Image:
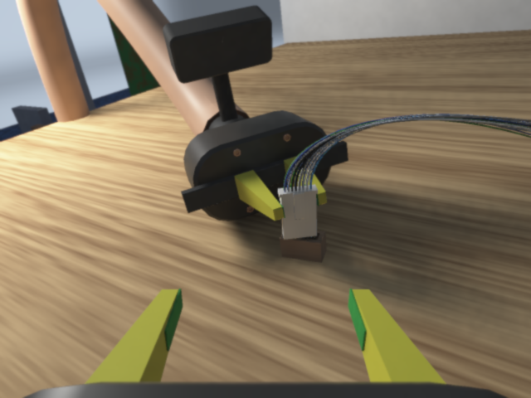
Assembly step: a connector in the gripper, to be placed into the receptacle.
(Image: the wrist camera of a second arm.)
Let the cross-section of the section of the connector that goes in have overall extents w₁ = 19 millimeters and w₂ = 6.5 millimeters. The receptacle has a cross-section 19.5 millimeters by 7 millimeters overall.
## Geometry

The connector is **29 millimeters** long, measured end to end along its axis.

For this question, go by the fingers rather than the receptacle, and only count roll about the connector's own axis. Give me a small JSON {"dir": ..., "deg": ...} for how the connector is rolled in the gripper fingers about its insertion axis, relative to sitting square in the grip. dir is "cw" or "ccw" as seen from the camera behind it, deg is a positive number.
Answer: {"dir": "cw", "deg": 15}
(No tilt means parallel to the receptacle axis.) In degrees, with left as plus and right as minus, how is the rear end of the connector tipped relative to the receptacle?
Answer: -2°
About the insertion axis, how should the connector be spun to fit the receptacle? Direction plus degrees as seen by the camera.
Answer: CW 27°
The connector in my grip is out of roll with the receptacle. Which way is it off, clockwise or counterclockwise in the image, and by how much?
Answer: Counterclockwise, by 27°.
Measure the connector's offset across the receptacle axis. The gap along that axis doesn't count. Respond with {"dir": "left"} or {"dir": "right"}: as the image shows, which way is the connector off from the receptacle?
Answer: {"dir": "left"}
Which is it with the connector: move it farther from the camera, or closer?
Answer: Move it farther from the camera, 5 mm.
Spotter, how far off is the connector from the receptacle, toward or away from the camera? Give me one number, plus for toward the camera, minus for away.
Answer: +5 mm
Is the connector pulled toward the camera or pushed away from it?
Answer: pulled
